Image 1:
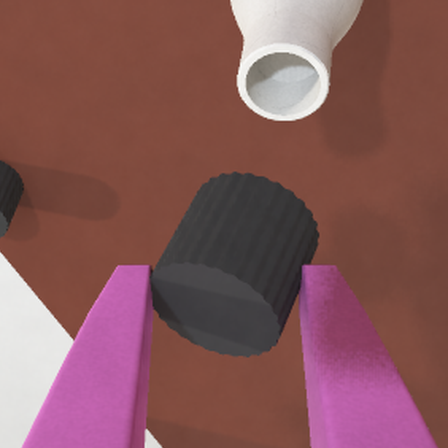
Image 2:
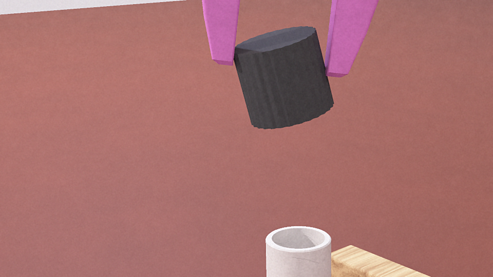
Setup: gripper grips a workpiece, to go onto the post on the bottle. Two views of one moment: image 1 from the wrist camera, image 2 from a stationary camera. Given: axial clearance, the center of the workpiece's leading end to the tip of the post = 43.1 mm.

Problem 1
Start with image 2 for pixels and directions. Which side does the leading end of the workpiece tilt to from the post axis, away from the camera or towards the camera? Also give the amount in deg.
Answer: 2 degrees away
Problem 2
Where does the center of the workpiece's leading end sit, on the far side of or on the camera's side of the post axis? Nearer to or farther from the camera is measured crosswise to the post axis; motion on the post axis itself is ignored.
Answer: Camera's side
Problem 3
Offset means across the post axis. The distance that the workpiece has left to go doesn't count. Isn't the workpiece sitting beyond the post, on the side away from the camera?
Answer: No
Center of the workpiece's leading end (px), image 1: (255, 222)
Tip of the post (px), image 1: (282, 85)
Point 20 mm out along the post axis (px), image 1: (274, 141)
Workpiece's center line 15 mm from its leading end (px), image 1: (229, 277)
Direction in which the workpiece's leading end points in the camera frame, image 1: [0.36, -0.75, 0.55]
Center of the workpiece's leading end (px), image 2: (292, 112)
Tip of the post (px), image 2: (298, 238)
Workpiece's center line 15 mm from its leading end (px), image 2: (280, 67)
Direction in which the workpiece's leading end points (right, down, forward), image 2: [0.26, 0.92, 0.30]
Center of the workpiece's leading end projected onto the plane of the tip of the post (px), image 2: (293, 240)
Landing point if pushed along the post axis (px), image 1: (275, 91)
